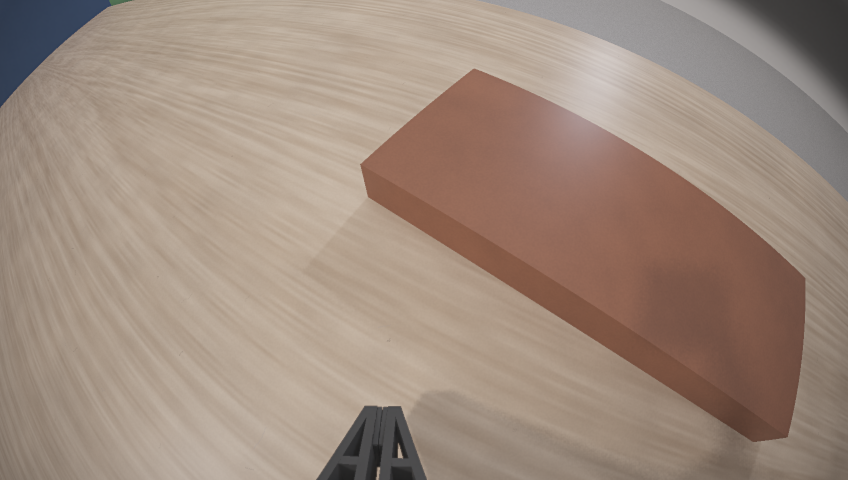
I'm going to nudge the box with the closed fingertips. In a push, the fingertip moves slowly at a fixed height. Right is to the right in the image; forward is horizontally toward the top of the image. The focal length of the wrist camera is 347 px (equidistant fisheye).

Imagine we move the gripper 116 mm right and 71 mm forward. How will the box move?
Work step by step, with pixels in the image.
The push goes from (384, 418) to (664, 216).
In the image, it goes mostly right.
The center of mass is at (634, 241). Projected to the push's height, it's at (641, 233).
The push's line passes through the center of mass.
Pushing right, through the center of mass, slides it with almost no turn.
Answer: It slides along with almost no turn.

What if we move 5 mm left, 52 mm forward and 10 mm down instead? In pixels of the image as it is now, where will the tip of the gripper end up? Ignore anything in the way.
(379, 271)

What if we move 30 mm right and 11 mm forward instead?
(487, 382)
